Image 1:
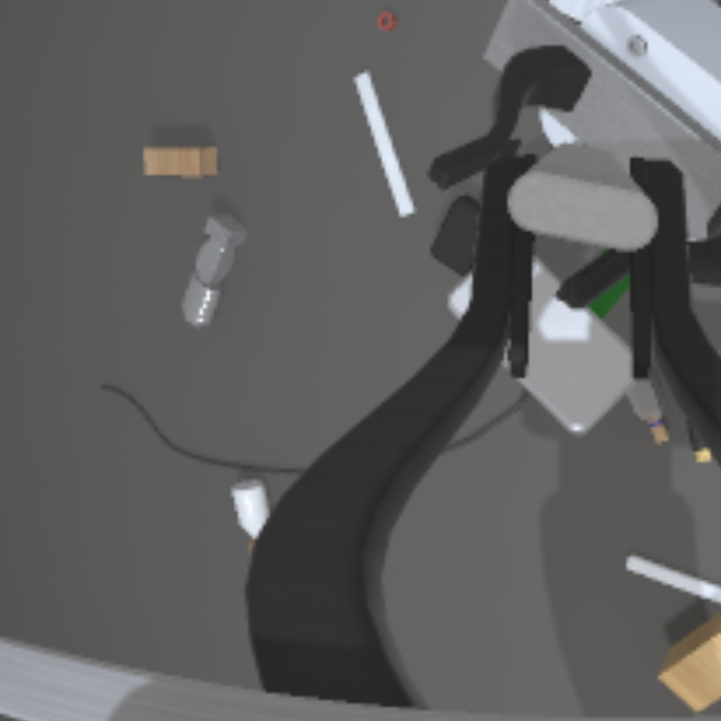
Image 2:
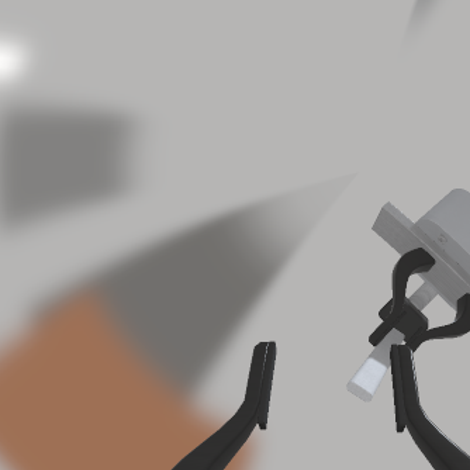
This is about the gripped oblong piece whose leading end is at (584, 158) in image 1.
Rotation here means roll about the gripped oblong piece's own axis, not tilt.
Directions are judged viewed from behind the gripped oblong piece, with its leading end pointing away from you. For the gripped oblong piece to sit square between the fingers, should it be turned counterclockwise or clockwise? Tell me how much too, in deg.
Counterclockwise, 10°

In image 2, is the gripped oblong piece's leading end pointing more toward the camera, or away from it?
Toward
